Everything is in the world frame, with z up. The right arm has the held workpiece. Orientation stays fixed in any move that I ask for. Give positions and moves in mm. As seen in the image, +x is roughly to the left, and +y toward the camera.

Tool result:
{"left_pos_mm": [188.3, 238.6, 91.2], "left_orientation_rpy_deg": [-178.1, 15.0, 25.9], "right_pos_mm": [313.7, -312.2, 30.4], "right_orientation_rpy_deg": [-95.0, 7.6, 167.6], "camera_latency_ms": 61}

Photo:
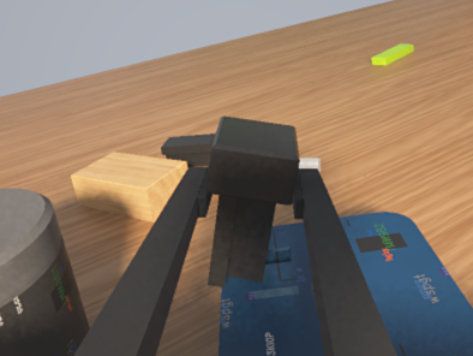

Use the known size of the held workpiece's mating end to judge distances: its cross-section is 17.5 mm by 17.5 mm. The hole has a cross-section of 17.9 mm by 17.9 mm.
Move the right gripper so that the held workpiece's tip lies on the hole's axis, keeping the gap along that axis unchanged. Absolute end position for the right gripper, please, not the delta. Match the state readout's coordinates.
[302.7, -320.3, 30.4]
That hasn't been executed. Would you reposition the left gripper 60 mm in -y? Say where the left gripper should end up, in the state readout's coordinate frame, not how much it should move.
[188.3, 178.6, 91.2]
